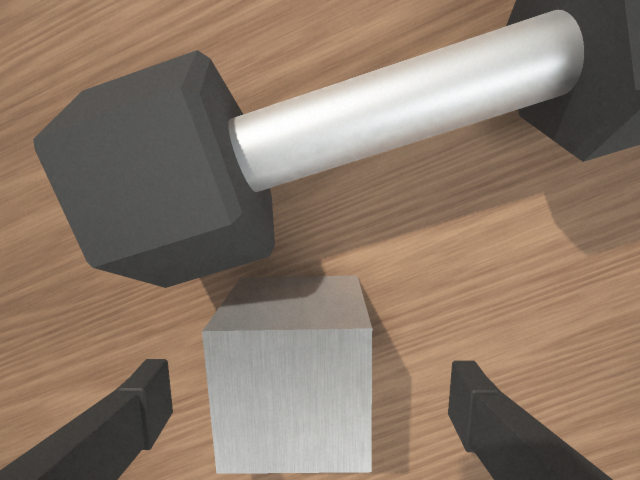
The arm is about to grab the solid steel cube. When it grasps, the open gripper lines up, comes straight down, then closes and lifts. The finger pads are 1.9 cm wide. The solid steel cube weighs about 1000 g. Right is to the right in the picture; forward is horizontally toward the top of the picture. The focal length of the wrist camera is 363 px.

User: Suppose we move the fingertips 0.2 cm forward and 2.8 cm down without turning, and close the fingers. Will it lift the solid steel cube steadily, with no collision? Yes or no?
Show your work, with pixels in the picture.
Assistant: Open fingertips: [196, 343] and [426, 344]
Their height above the table: 1.0 cm
Way in: clear.
The fingers overlap it by 4.0 cm from their tips.
Width at the pads: 4.9 cm
Once gripped, the pads press on it head-on.
Weight: about 1000 g
Center of mass: [296, 360], 0.1 cm horizontally from the middle of where it's gripped
The pads can hold that.
Answer: Yes

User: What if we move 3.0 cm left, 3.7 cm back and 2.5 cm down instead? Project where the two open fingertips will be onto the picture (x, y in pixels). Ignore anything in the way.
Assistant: [133, 426] and [354, 427]

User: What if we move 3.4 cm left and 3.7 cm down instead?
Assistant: [130, 335] and [344, 336]

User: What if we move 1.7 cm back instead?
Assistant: [175, 427] and [445, 429]

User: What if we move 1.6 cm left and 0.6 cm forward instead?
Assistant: [123, 369] and [403, 371]

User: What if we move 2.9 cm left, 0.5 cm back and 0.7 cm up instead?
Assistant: [74, 412] and [365, 414]
